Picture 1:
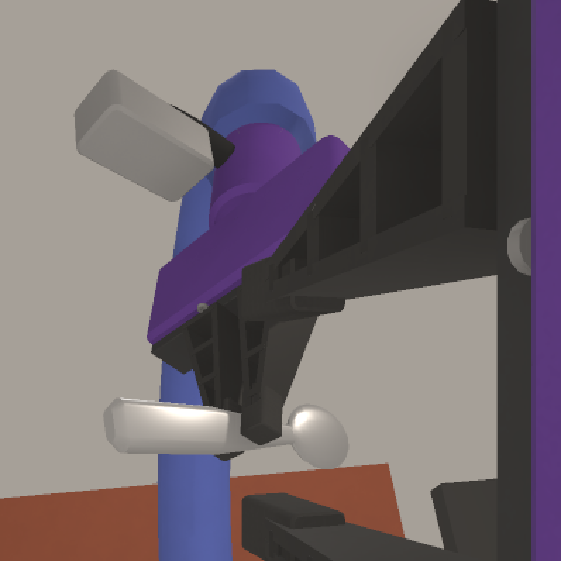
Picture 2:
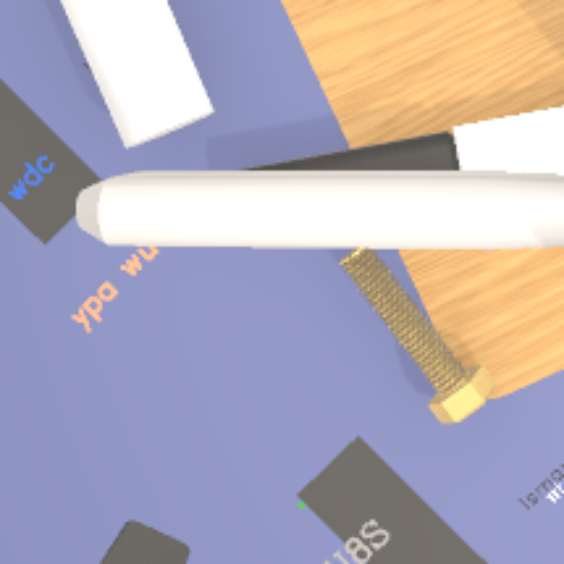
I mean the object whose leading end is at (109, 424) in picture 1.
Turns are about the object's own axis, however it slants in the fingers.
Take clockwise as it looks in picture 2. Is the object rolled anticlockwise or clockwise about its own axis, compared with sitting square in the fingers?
anticlockwise
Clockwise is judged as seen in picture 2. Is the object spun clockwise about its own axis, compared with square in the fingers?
no
